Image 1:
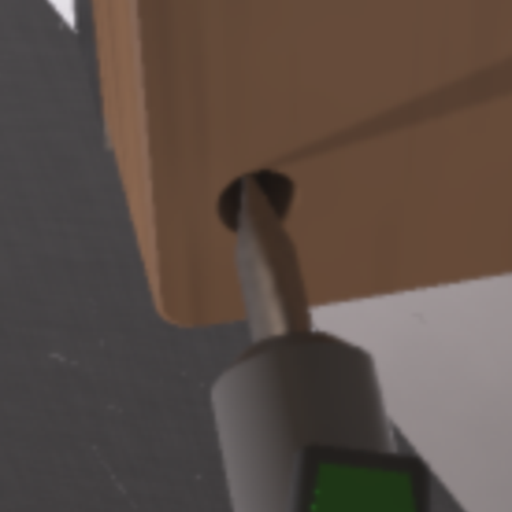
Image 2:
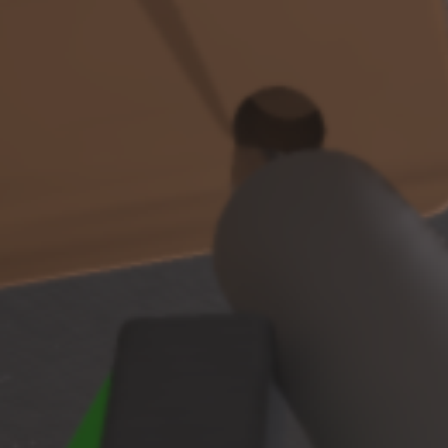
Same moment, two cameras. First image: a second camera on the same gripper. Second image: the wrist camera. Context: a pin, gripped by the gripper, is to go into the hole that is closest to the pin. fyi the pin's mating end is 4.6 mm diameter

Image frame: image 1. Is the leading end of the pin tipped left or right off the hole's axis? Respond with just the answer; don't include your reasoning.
right

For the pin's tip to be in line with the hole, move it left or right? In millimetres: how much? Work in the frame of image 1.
0.0 mm

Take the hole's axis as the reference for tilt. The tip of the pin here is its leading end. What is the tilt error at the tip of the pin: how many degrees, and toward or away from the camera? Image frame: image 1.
19° toward the camera
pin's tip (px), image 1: (248, 176)
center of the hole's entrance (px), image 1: (258, 203)
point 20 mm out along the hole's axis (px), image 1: (321, 382)
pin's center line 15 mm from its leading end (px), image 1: (286, 350)
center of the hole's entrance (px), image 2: (278, 130)
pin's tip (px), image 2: (238, 148)
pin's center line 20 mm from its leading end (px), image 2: (322, 259)
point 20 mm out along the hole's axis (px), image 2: (254, 256)
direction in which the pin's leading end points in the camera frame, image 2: [-0.34, -0.30, 0.89]
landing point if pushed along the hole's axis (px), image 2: (238, 147)
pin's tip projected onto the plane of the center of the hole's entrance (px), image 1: (247, 174)
